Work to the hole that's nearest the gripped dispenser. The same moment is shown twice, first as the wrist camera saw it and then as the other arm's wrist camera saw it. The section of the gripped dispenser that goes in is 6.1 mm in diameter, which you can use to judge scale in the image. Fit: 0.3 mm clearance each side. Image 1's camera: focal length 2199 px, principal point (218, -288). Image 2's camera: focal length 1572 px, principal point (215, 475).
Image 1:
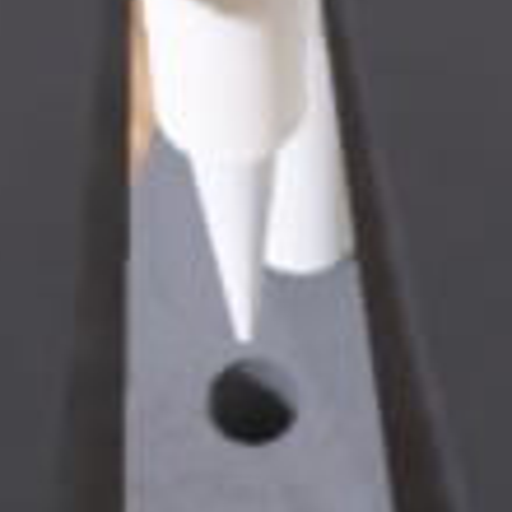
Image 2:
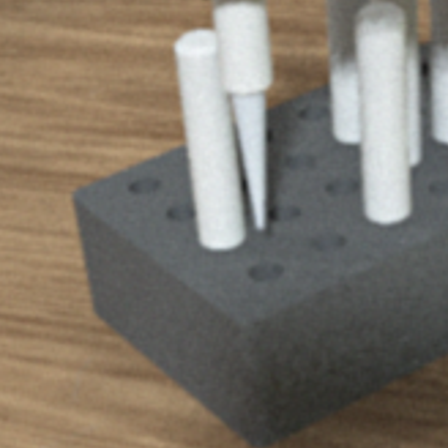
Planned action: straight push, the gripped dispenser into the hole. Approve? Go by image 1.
Yes. It's lined up and straight, so slide it straight in.
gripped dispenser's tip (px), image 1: (246, 332)
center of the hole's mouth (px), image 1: (253, 401)
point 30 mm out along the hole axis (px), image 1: (236, 173)
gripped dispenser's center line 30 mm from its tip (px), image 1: (231, 80)
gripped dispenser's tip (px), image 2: (260, 226)
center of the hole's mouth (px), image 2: (266, 271)
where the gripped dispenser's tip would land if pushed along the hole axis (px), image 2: (265, 271)
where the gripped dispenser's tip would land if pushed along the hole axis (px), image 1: (251, 399)
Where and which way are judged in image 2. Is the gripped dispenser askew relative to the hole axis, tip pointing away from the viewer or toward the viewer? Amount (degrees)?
0°
